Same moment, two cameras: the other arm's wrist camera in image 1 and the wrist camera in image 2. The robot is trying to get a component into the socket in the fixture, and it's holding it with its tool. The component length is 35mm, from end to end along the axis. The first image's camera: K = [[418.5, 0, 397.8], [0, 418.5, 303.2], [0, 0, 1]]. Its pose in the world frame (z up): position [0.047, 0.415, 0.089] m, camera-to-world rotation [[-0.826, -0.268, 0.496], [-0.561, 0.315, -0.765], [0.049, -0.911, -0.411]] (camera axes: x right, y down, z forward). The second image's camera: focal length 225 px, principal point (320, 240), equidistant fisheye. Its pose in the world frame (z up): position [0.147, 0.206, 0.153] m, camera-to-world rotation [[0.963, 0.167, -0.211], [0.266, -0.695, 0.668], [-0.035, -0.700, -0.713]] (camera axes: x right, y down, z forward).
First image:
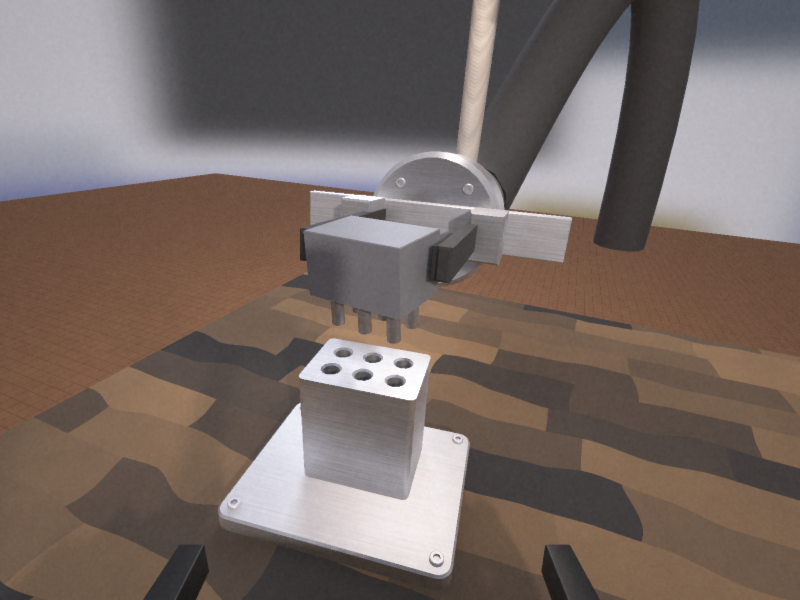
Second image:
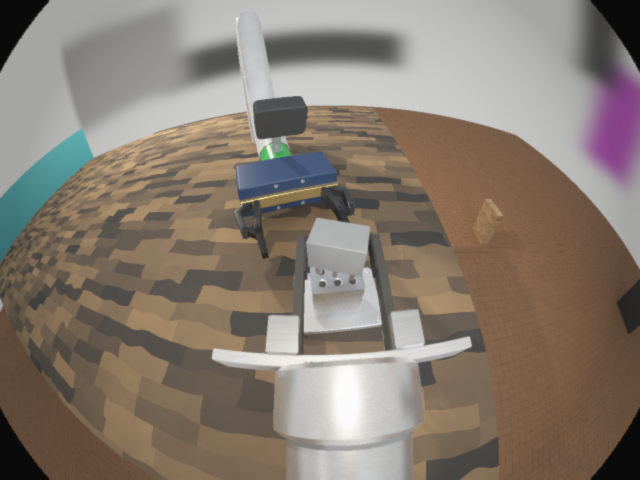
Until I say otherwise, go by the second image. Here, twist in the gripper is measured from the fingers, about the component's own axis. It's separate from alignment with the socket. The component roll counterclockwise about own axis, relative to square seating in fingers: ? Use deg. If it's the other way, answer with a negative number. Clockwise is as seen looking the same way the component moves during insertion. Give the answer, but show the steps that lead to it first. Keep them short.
Across its leading end, its midline runs from (318, 265) to (354, 272)
Square in the fingers, that would run from (318, 268) to (354, 268)
So it's rolled about 14° clockwise
So: -14
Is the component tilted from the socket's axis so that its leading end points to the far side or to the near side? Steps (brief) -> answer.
If it were straight, the component would be seen about 37° from end-on
It's seen about 39° from end-on
Its upper end leans 39 - 37 = 2° to the far side, so its leading end points to the near side
So: near side
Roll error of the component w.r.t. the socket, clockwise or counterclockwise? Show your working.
Across its leading end, its midline runs from (318, 265) to (354, 272)
Matched to the socket, that would run from (318, 269) to (354, 267)
So it's rolled about 18° clockwise
So: clockwise
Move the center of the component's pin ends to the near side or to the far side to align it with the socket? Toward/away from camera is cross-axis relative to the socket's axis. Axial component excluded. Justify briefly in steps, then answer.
The second image: leading end at (336, 268), socket at (336, 276)
The first image: leading end at (375, 324), socket at (368, 365)
Let g be the gap along the axis, d the offset away from the second image's camera, and s the offset to the right in the second image
s ≈ -0.4 mm
In the second image it looks 5.5 mm out along the axis: 0.58 g + 0.82 d = 5.5
In the first image it looks 14.9 mm out along the axis: 0.84 g - 0.49 d + 0.24 s = 14.9
Solving: g = 15.4 mm, d = -4.2 mm
So: far side
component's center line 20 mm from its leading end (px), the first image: (373, 272)
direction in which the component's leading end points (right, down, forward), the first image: [0.00, 0.91, 0.42]
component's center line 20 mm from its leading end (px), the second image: (338, 250)
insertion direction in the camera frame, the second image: [0.04, 0.70, 0.71]
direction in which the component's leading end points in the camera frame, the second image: [-0.01, 0.72, 0.69]
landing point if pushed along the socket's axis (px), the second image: (336, 280)
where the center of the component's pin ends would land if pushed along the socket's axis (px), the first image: (374, 360)
